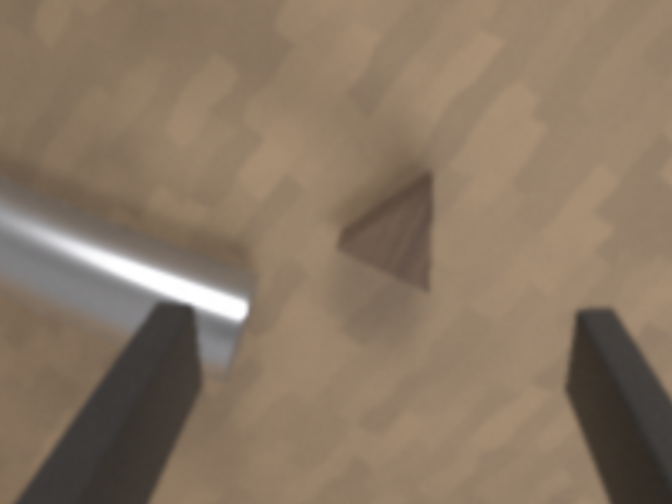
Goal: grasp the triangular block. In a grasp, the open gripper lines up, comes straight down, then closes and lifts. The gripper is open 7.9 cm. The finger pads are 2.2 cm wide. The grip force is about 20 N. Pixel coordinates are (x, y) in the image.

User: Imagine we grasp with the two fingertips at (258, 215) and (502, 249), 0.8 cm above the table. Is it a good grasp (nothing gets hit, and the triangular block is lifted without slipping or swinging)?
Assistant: Yes
